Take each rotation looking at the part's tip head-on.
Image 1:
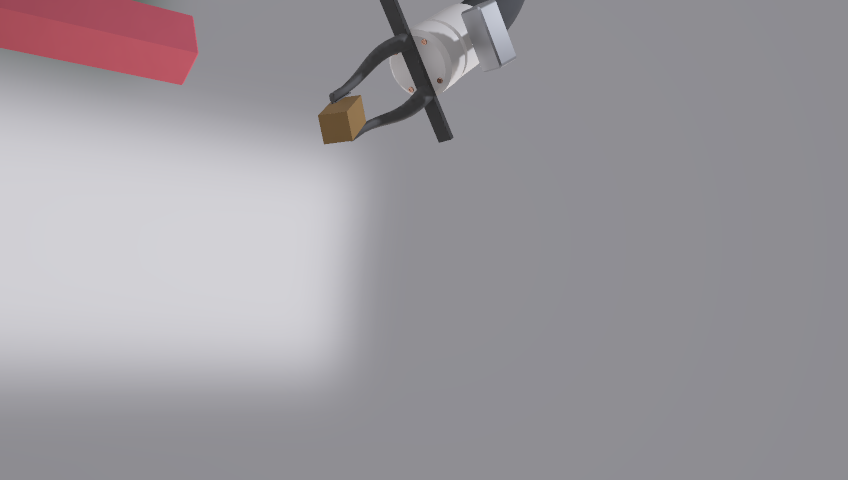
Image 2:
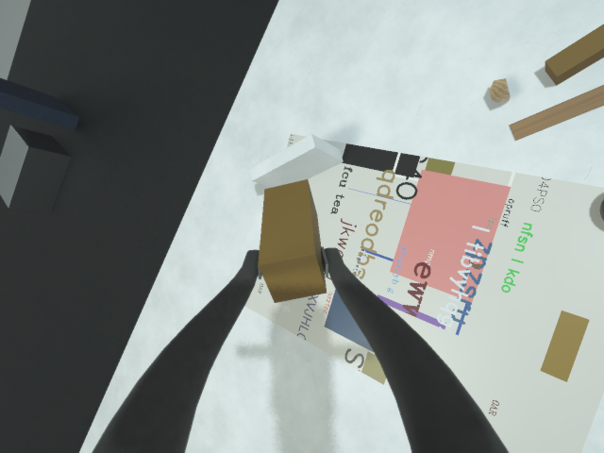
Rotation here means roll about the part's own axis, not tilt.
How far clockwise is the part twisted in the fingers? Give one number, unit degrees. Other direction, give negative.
+13
